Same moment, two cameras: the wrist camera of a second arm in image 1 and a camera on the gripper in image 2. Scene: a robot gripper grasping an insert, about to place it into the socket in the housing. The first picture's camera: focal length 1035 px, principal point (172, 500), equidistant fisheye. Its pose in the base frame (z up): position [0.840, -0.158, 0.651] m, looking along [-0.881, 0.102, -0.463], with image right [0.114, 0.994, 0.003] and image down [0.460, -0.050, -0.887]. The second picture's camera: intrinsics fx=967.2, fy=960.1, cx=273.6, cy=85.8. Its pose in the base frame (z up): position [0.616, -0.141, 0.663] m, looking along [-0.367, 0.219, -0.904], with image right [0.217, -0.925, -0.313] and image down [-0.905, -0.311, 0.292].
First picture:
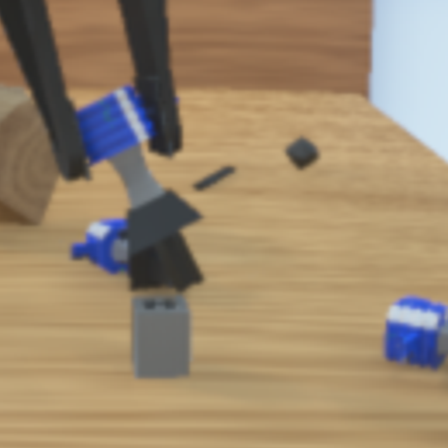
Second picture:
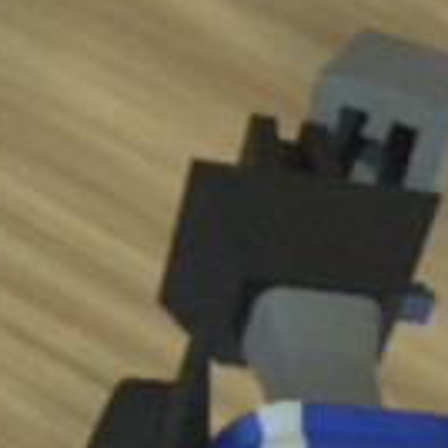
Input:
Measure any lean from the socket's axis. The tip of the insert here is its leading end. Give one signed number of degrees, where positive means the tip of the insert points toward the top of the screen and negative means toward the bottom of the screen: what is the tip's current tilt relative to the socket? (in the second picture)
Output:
13

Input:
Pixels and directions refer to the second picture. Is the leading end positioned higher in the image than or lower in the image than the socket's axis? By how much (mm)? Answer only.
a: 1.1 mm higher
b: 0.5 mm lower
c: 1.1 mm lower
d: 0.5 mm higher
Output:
a

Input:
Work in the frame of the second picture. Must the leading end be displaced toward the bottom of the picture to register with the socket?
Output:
Yes

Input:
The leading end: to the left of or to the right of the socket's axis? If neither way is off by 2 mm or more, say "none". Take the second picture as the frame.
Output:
Left

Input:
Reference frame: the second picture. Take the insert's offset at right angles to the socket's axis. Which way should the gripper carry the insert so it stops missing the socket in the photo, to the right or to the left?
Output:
It should carry it to the right.

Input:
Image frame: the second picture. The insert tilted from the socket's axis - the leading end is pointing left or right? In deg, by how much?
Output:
Left, 23 degrees

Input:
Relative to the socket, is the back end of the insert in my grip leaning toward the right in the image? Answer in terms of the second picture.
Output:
Yes

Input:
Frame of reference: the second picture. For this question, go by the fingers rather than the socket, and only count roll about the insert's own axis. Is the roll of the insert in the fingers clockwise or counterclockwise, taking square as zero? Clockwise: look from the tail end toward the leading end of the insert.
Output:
Clockwise

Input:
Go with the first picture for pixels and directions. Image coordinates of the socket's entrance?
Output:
(160, 304)

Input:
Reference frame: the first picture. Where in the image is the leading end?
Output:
(190, 285)

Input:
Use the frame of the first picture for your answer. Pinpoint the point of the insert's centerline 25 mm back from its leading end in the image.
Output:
(149, 202)

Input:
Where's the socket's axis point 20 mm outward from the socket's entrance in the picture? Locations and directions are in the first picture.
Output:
(160, 231)

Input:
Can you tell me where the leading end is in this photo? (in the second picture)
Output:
(280, 149)

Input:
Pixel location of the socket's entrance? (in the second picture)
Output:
(369, 152)

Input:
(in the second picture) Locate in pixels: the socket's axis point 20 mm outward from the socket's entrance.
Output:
(317, 234)

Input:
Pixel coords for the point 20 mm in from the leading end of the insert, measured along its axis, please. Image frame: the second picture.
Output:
(302, 282)

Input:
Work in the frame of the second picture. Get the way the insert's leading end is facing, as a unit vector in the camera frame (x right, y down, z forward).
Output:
[-0.09, -0.52, 0.85]

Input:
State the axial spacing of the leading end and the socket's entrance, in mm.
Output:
4.7 mm

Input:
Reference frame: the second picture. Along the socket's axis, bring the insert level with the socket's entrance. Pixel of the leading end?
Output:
(293, 134)

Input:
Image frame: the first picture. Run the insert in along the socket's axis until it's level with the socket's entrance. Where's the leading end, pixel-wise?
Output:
(190, 302)
